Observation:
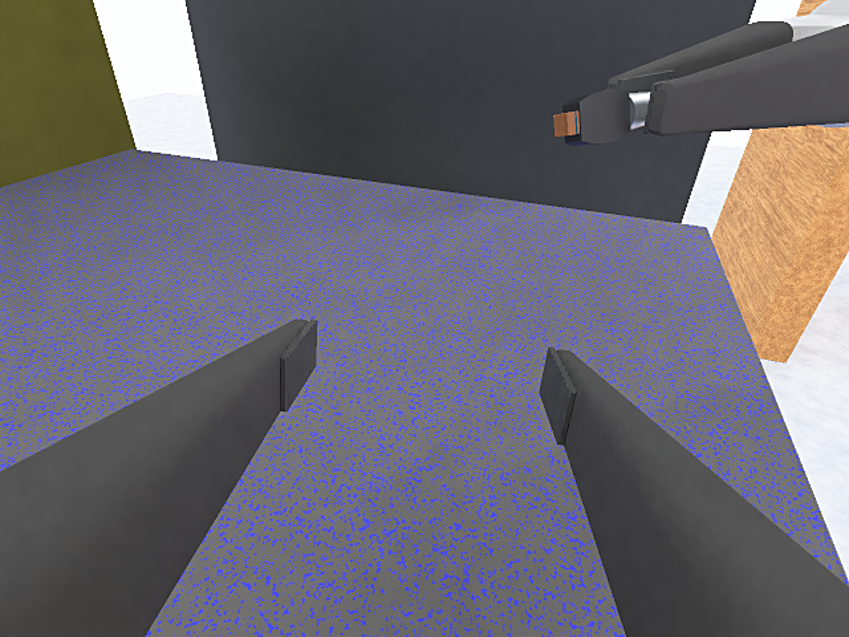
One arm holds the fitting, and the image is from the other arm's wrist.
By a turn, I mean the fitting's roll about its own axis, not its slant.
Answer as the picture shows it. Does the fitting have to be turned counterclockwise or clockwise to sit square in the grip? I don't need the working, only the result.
clockwise
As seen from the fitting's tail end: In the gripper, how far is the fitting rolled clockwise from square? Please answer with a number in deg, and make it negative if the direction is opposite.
15.2
